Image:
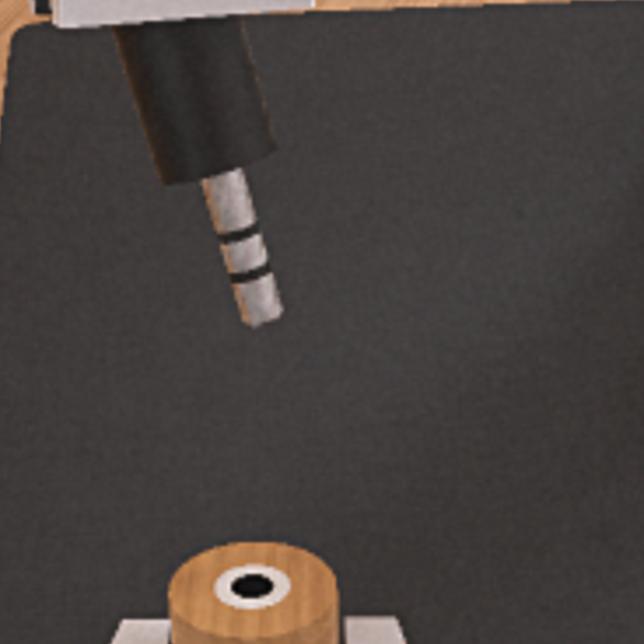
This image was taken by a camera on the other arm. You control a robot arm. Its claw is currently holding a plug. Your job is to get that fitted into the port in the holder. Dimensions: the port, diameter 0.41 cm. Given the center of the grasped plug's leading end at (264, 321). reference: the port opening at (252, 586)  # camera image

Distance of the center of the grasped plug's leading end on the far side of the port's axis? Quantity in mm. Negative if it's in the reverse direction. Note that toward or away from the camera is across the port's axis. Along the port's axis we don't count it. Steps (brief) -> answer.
Leading end at (264, 321), port at (252, 586)
Gap along the axis ≈ 25.6 mm
Pushed straight in, it lands at (275, 582)
Its miss has a component of 2.9 px away from the camera
Scale that way ≈ 6.18 px/mm
Offset = 2.9 / 6.18 = 0.5 mm
Answer: 0.5
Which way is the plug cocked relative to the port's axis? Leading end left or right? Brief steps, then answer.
Leading end at (264, 321)
20 mm back along its center line: (197, 92)
If it were straight, that would be at (254, 83)
The difference has a component of 58.3 px left
At about 12.6 px/mm, that's 58.3 / 12.6 = 4.6 mm
Its tail end leans asin(4.6 / 20) = 13° that way, so its leading end points right
Answer: right
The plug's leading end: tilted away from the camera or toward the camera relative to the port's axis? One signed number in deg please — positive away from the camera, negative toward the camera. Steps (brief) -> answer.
If it were straight, the plug would be seen about 70° from end-on
It's seen about 72° from end-on
Its tail end leans 72 - 70 = 2° away from the camera, so its leading end points toward the camera
Answer: -2
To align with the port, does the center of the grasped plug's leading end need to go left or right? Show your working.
Leading end at (264, 321), port at (252, 586)
Gap along the axis ≈ 25.6 mm
Pushed straight in, it lands at (275, 582)
Its miss has a component of 23.3 px right
Scale that way ≈ 10.87 px/mm
Offset = 23.3 / 10.87 = 2.1 mm
Answer: left
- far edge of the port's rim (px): (252, 574)
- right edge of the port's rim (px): (274, 585)
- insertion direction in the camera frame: [0.05, 0.95, 0.31]
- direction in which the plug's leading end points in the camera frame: [0.28, 0.92, 0.28]
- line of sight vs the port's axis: 57°
